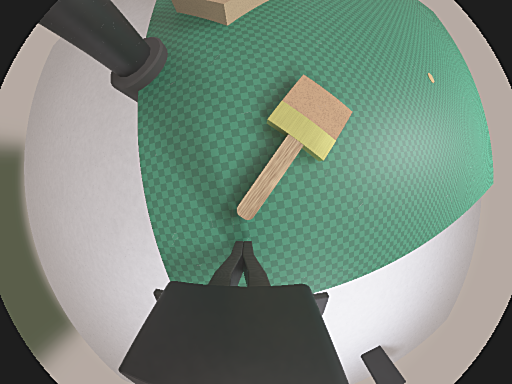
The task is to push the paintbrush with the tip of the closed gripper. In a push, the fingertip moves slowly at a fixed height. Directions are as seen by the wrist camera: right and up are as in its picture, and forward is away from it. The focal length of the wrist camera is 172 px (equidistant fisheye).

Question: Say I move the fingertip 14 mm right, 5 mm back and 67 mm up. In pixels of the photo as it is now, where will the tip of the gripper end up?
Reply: [257, 185]

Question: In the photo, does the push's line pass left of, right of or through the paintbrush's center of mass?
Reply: Left of it

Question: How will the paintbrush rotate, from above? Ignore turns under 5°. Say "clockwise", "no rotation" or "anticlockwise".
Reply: clockwise
